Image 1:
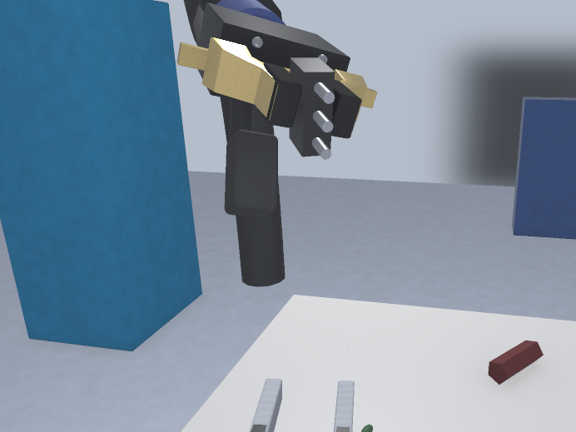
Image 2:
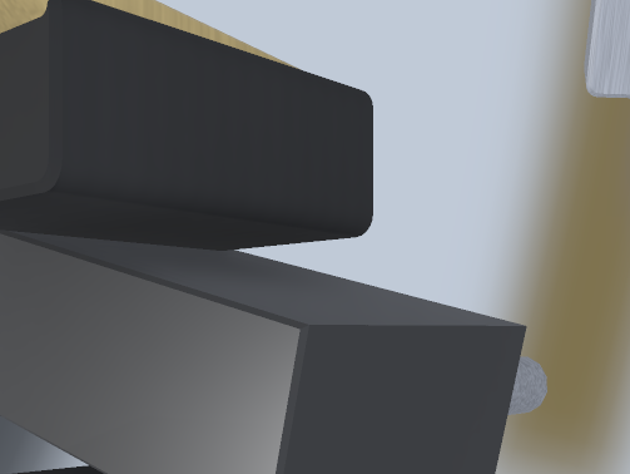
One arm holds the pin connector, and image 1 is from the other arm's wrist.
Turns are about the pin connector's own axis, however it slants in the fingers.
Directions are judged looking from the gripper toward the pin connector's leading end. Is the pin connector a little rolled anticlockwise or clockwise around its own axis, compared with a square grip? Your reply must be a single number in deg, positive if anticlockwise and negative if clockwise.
-14

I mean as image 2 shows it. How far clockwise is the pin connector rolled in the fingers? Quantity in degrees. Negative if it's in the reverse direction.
14

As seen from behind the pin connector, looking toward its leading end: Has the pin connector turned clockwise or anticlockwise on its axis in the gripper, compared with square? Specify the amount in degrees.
Clockwise, 14°

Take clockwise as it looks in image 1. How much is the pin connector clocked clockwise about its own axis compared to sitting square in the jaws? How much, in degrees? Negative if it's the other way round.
-14
